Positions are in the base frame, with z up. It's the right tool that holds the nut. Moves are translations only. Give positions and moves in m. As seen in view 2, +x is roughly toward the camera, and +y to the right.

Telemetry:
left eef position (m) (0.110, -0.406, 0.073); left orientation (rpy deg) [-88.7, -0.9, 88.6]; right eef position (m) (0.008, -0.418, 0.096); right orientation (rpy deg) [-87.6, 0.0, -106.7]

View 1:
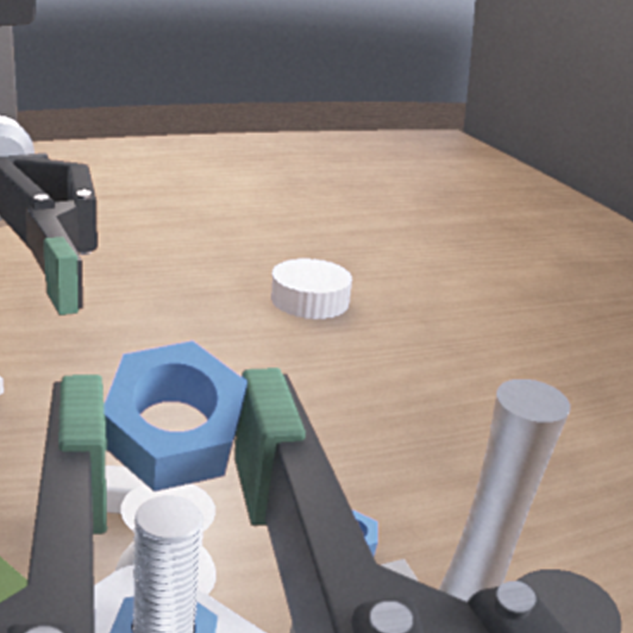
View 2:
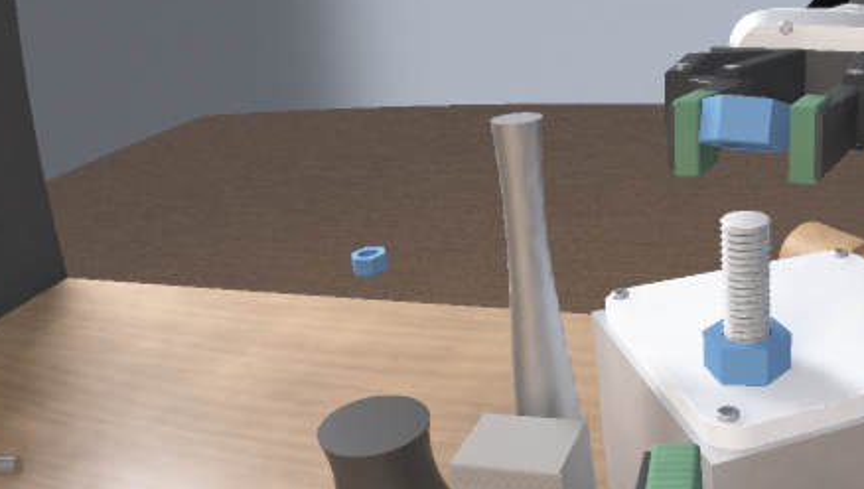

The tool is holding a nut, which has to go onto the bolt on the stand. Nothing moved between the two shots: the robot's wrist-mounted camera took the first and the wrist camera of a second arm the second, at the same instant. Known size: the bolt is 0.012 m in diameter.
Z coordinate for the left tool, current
0.073
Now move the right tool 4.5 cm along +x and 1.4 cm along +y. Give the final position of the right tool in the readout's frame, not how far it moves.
(0.053, -0.404, 0.096)
